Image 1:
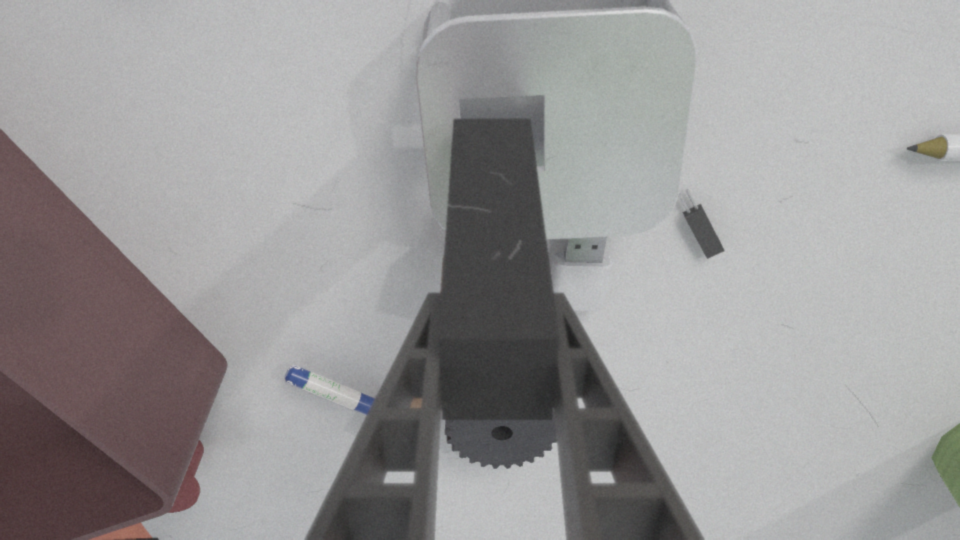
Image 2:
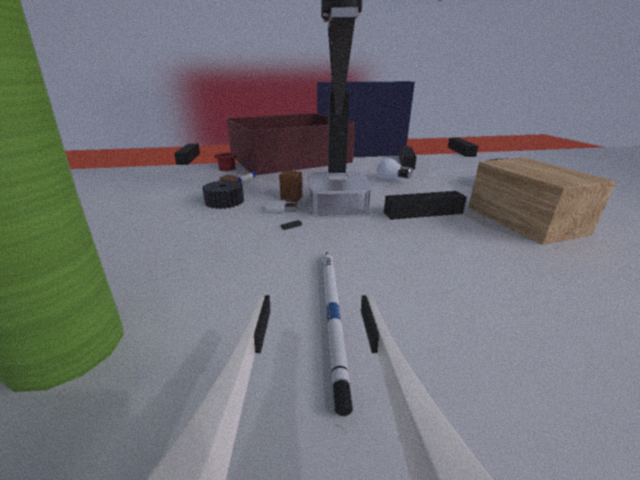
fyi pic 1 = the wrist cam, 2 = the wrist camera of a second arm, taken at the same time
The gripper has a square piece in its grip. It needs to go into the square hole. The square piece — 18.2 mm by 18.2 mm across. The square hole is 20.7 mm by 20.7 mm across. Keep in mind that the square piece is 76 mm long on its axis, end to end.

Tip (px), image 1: [491, 153]
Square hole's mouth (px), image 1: [503, 136]
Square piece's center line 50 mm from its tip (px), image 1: [495, 280]
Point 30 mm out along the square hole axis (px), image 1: [506, 200]
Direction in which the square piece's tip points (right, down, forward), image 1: [0.00, -0.61, 0.80]
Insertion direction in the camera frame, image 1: [0.00, -0.61, 0.80]
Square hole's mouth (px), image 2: [338, 176]
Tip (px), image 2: [336, 170]
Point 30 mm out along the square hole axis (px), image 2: [339, 147]
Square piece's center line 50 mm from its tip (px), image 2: [338, 120]
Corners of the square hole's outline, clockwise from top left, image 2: [327, 174], [346, 173], [349, 179], [329, 179]
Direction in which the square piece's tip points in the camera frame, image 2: [0.01, 0.89, 0.46]
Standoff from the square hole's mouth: 0.6 cm
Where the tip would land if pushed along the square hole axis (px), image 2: [336, 175]
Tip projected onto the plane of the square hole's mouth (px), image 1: [491, 142]

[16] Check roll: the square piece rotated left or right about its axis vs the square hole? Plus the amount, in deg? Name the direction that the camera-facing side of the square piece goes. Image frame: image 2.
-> Left, 3.1°

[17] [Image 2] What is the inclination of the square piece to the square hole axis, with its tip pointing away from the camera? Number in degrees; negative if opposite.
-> 0.0

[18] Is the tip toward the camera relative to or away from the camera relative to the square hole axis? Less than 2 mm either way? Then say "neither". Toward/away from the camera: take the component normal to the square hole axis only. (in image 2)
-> Away

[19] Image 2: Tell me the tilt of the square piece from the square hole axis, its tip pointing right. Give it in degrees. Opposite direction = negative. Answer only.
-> 0.0

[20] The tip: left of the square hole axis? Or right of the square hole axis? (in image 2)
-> Left

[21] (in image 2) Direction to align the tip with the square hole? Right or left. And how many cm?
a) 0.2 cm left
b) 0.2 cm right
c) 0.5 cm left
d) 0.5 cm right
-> b
